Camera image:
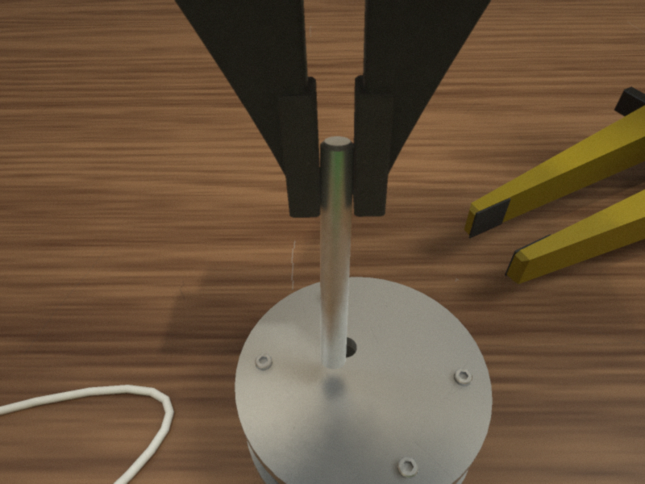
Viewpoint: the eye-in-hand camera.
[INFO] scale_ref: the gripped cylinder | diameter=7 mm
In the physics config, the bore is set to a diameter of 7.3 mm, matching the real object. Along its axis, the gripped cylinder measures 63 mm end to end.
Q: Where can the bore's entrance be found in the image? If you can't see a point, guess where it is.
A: (344, 347)
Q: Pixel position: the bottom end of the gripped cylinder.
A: (333, 361)
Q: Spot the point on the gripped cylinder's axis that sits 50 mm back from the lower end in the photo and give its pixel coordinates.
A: (336, 199)
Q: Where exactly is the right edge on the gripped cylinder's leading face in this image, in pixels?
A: (342, 361)
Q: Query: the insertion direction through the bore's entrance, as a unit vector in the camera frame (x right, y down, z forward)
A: [0.02, 0.73, 0.69]
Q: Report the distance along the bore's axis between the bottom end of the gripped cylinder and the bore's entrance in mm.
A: 6.8 mm
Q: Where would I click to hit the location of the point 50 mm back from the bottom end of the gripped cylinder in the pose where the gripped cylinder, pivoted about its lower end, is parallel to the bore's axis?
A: (333, 224)
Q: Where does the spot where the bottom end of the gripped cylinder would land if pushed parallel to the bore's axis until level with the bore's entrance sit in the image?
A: (333, 374)
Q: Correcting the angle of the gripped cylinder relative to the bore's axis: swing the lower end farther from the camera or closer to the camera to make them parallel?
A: farther
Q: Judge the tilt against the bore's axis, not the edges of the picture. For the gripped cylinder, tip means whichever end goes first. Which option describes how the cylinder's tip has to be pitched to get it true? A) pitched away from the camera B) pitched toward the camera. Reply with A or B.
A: A
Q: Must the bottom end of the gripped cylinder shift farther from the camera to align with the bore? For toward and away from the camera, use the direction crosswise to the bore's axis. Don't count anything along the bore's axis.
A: yes
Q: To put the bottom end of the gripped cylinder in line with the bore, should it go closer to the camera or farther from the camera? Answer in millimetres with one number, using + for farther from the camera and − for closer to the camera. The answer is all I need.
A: 9.2
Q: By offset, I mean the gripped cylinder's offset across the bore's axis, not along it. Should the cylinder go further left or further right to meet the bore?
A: right
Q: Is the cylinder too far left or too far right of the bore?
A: left
